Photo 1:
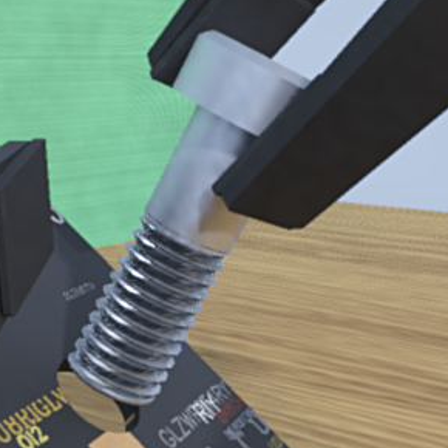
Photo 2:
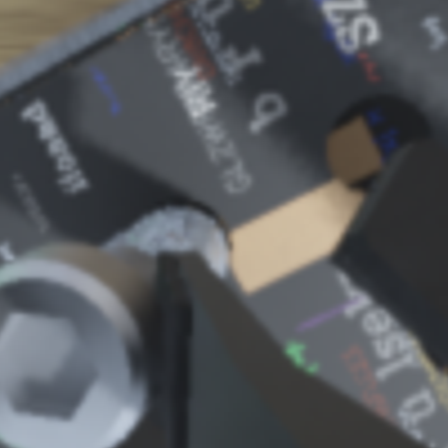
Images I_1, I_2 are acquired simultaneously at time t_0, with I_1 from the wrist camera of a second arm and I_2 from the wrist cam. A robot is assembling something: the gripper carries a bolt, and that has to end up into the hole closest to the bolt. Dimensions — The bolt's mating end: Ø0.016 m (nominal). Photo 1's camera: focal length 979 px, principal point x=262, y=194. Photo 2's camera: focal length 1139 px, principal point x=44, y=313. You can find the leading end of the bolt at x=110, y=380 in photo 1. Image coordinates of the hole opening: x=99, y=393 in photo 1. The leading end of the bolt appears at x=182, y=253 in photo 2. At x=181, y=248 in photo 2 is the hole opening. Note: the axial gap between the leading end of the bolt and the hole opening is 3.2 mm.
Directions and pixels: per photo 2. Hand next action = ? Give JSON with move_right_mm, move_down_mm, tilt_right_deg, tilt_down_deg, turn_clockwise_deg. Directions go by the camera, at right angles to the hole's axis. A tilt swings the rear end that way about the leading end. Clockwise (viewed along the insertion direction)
{"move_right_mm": 0.0, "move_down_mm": 0.0, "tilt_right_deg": 18, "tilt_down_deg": 0, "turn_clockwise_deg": 0}
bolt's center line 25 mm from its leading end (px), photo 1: x=179, y=246
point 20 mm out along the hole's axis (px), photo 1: x=172, y=311
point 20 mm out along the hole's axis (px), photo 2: x=185, y=282
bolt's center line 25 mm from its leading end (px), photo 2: x=132, y=293
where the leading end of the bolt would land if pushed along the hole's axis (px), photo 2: x=181, y=248
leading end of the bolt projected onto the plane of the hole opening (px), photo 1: x=99, y=393
